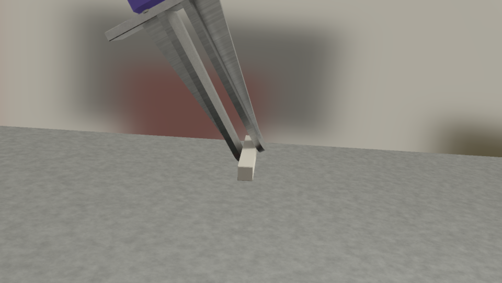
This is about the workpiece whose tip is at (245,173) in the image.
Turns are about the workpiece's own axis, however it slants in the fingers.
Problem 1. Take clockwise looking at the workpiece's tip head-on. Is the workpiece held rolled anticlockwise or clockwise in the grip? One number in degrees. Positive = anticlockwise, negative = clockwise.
-28
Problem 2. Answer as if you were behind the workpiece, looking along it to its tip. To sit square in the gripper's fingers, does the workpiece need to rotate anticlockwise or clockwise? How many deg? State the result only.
clockwise, 28 deg
